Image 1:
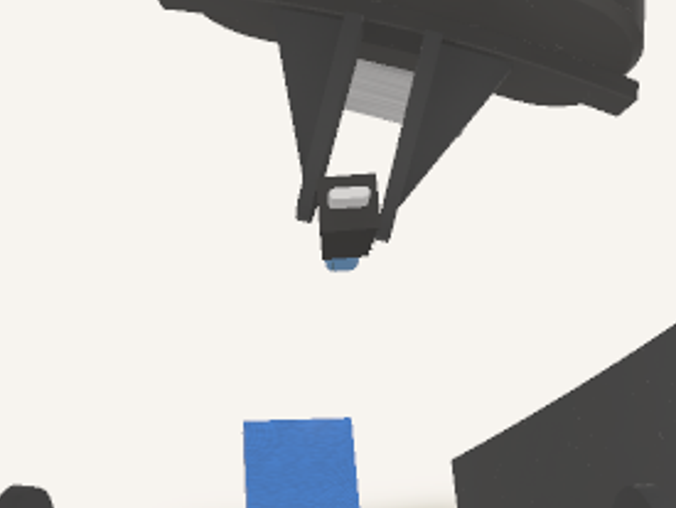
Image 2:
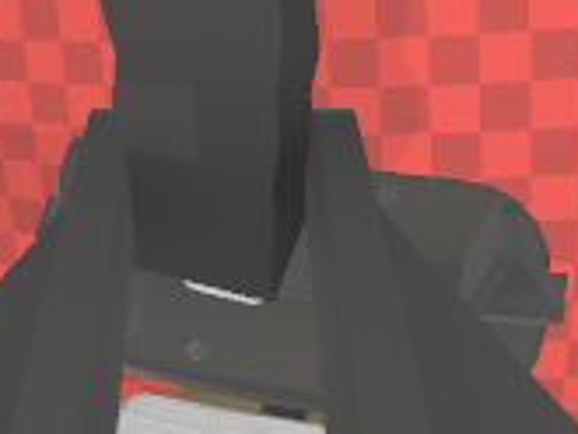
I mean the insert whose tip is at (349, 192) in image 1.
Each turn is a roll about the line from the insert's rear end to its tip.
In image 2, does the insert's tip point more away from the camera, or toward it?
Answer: Away
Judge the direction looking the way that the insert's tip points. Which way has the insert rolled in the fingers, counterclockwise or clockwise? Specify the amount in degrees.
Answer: Clockwise, 19°
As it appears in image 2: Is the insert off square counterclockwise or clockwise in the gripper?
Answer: Clockwise
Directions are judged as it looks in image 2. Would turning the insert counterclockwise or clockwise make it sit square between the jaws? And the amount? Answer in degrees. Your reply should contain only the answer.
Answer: Counterclockwise, 19°
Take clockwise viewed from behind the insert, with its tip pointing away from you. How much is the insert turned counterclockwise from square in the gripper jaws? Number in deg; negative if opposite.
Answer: -19
